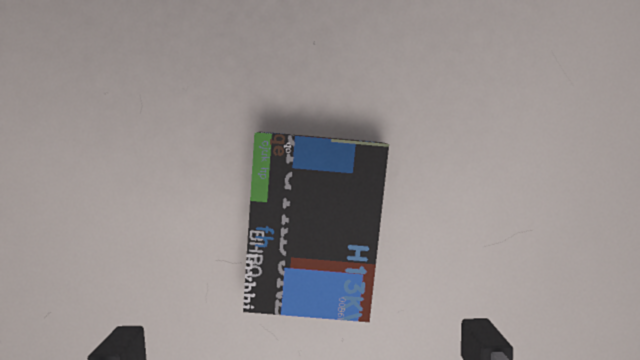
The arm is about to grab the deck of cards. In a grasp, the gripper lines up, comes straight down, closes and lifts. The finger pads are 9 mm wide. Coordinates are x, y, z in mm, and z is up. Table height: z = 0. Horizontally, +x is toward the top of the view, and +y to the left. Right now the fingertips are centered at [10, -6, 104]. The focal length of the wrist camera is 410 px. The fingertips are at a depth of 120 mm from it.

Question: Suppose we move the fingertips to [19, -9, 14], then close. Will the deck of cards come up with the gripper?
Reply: Yes.

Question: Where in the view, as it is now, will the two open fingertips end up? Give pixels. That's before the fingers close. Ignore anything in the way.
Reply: [223, 233] and [405, 229]
